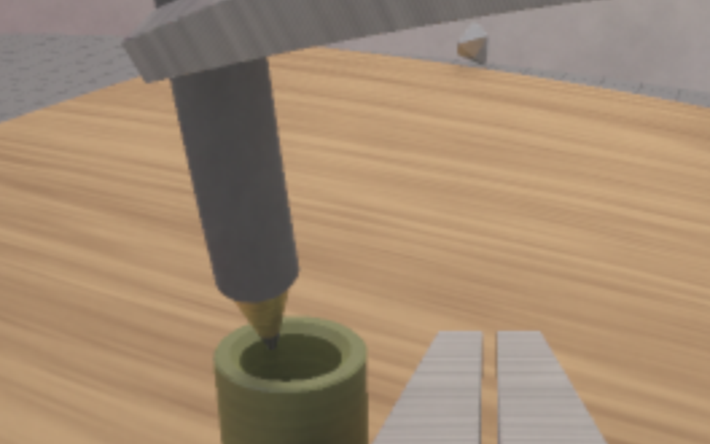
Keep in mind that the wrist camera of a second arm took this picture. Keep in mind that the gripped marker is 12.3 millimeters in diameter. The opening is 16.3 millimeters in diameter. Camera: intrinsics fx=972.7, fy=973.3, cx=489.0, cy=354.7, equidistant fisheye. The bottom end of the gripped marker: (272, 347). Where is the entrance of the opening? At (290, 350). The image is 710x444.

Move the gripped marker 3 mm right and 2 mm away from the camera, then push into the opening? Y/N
No. Tilt the gripped marker's tail end 6° right and 16° away from the camera, pivoting on its lower end. Then make that move, and push it straight in.
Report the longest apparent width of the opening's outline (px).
103
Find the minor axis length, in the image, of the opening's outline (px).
50
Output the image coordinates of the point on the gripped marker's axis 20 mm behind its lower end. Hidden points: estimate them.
(251, 246)
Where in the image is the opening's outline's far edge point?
(288, 326)
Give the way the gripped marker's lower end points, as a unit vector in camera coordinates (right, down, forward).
[-0.01, 0.69, 0.72]
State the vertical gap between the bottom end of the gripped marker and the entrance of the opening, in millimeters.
2
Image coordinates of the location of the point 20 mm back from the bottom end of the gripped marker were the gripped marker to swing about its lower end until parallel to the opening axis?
(267, 225)
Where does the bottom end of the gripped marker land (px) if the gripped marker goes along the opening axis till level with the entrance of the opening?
(273, 357)
